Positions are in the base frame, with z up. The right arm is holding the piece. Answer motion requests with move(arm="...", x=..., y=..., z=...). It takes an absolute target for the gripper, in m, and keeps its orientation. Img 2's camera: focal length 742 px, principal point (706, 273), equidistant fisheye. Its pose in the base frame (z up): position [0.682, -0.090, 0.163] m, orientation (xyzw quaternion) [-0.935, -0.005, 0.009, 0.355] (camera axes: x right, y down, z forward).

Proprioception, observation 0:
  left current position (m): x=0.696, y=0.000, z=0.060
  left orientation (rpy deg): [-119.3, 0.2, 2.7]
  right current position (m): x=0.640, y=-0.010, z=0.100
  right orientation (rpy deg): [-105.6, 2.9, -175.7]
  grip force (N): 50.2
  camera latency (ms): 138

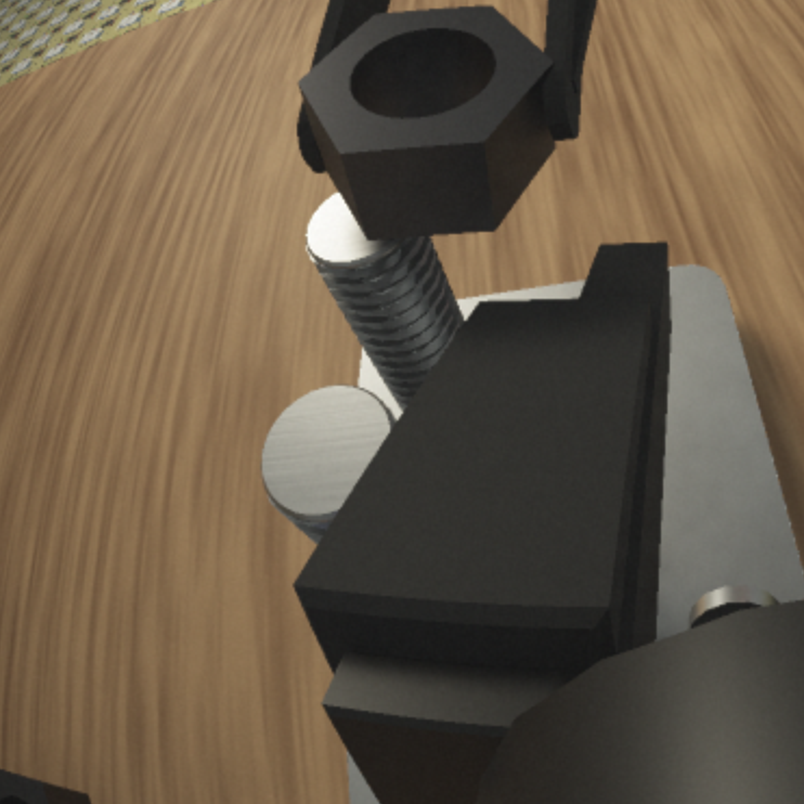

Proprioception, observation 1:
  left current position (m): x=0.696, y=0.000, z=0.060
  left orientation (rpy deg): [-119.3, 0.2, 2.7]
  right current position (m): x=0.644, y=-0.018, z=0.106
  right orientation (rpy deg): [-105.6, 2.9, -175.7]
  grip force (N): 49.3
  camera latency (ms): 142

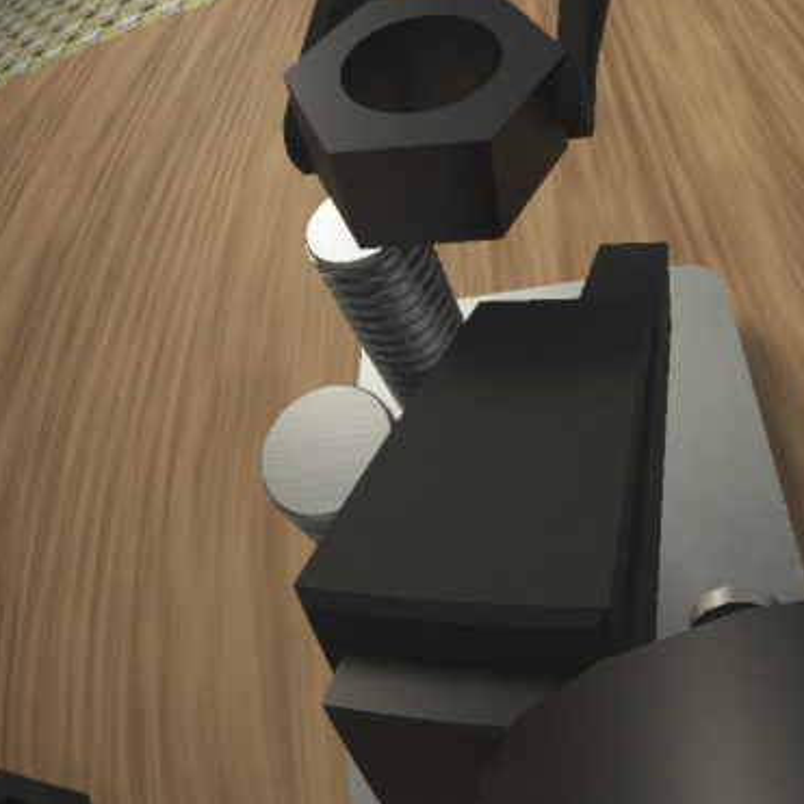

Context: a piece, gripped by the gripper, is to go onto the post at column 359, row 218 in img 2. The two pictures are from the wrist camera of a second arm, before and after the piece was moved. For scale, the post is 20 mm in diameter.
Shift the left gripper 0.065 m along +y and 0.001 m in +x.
move(arm="left", x=0.697, y=0.065, z=0.060)

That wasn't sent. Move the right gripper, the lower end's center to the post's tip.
move(arm="right", x=0.627, y=-0.018, z=0.095)
